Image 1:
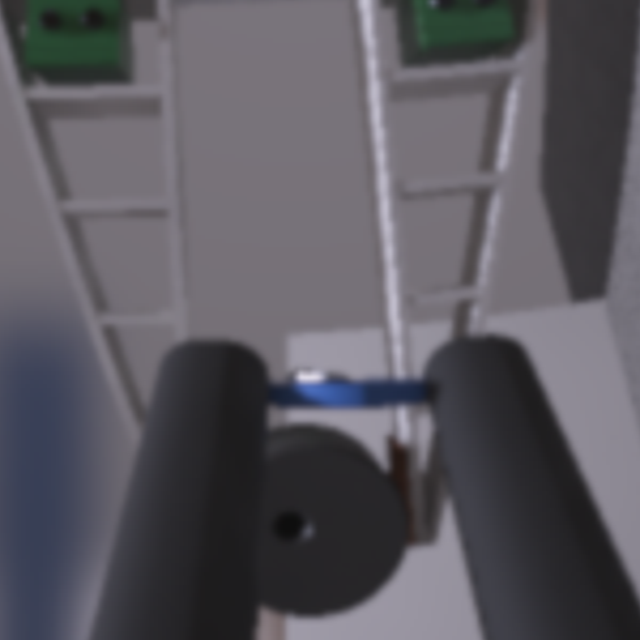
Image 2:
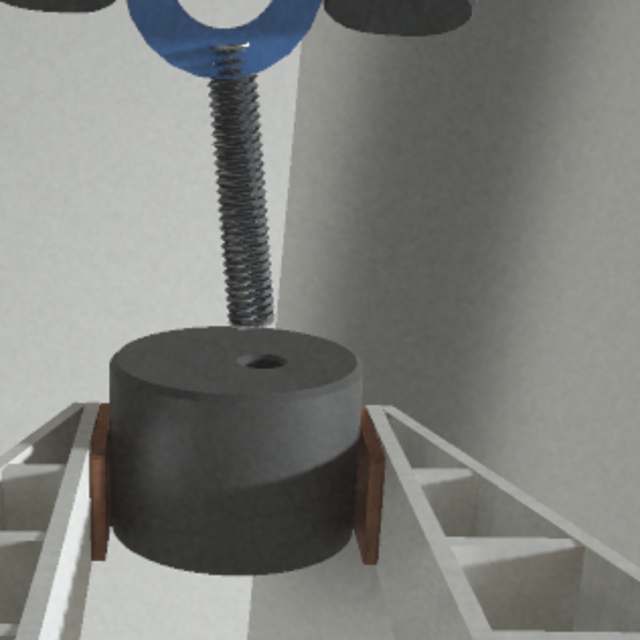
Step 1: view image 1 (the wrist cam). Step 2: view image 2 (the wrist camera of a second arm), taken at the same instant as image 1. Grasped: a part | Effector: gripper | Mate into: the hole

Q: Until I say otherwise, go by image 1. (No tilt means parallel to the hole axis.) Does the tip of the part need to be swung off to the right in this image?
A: Yes.
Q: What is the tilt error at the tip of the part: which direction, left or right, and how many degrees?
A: Left, 6°
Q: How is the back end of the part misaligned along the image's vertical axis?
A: Tilted up
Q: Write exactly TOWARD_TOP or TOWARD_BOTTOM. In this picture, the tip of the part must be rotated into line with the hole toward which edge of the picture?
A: TOWARD_TOP
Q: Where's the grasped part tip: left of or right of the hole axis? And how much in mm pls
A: right, 1 mm
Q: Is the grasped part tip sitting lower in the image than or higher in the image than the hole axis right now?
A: higher
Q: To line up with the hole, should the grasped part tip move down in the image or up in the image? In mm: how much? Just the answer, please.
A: down, 27 mm
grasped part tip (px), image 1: (301, 384)
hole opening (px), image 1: (291, 526)
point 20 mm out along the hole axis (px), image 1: (298, 561)
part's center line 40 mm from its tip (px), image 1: (358, 395)
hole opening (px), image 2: (261, 361)
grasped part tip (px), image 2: (251, 322)
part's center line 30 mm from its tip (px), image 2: (227, 14)
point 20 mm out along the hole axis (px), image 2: (267, 202)
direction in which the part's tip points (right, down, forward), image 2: [0.10, 0.89, 0.44]
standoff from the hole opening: 12 mm
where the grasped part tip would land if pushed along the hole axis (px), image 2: (248, 432)
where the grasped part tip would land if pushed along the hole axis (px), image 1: (296, 375)
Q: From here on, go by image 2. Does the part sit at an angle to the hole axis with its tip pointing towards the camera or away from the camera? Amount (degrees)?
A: away, 5 degrees
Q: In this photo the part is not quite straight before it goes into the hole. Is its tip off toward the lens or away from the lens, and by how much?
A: Away from the lens, 5°
